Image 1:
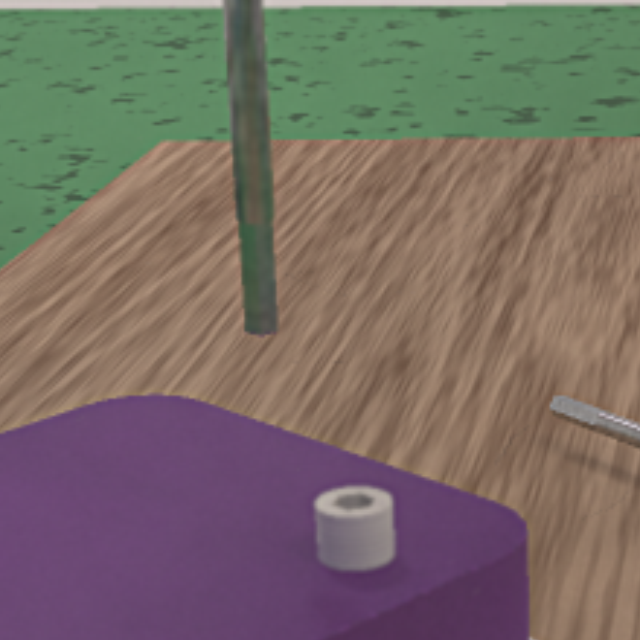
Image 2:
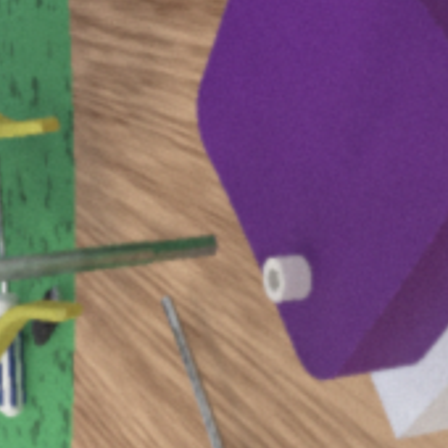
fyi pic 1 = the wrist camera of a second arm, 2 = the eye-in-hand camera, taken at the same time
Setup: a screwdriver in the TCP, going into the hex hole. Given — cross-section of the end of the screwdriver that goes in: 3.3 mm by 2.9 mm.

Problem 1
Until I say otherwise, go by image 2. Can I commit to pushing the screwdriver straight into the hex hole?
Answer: Not yet. Swing the screwdriver's back end 3° toward the camera, pivoting on its tip. Roll it 17° clockwise, as seen from its back end. Move the screwdriver 6.0 mm down in the image and 7.7 mm away from the camera. Then push it straight in.
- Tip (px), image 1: (262, 330)
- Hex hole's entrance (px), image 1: (353, 501)
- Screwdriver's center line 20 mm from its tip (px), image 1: (248, 100)
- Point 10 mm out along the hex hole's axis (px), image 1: (347, 391)
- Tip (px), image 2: (213, 244)
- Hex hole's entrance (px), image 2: (273, 280)
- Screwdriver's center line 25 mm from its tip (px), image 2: (45, 264)
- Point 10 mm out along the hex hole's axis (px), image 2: (216, 286)
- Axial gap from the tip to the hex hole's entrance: 13.6 mm
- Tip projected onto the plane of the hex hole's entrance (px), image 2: (294, 236)
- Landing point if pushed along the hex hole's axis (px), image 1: (273, 476)

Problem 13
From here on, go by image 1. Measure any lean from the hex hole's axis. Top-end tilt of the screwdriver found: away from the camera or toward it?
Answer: The top end is tilted 3° toward the camera.

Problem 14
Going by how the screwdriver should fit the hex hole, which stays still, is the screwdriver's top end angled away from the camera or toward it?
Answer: The top end is angled 3 degrees toward the camera.
